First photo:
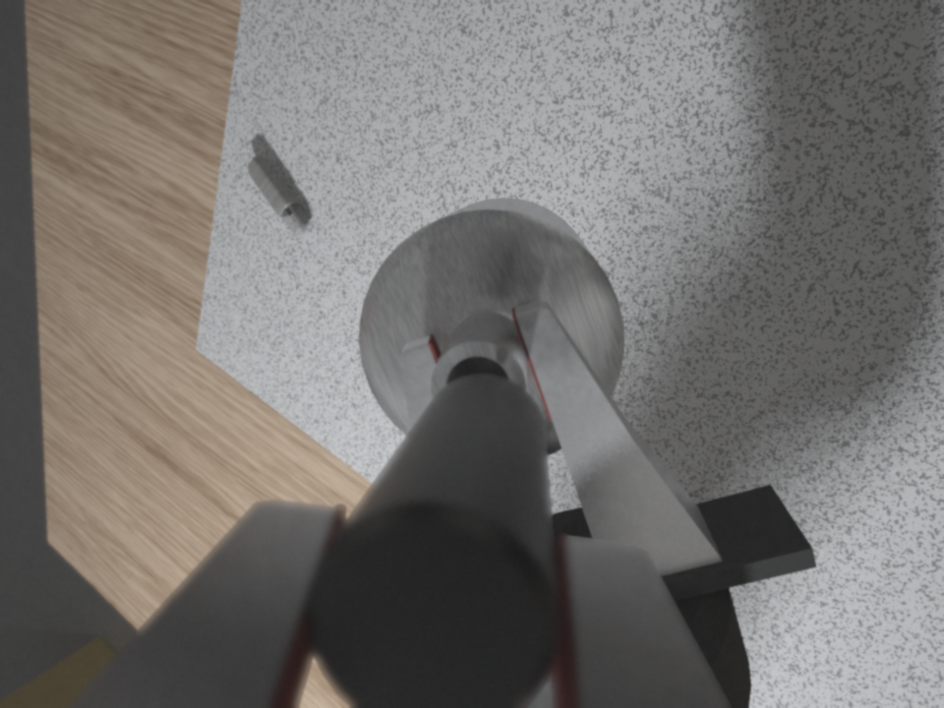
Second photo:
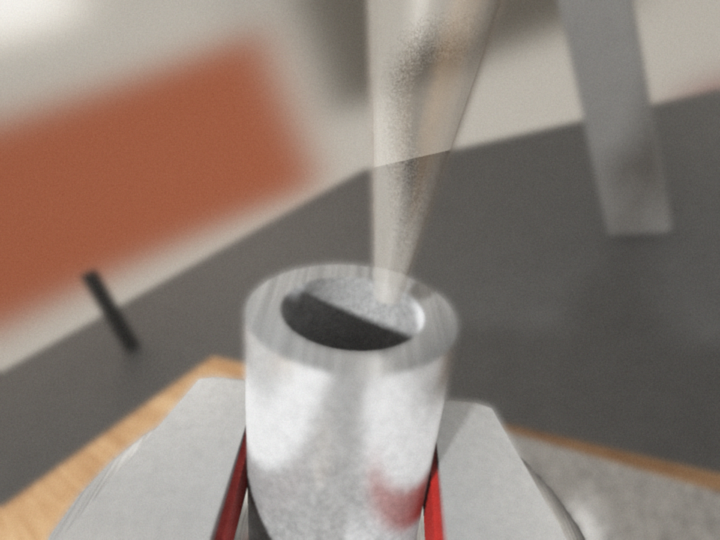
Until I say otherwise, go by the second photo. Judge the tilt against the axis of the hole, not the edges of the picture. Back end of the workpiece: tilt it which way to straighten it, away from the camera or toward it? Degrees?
Toward the camera, 6.7°

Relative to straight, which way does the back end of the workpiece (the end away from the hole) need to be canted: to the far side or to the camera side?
Camera side

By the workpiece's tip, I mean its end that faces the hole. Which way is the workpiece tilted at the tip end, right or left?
Left

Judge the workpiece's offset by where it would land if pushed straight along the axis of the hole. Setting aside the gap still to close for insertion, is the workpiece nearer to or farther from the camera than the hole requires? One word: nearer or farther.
nearer

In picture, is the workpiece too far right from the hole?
Yes

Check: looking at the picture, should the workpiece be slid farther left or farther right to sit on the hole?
Farther left

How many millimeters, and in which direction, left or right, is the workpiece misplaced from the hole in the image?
2 mm, right
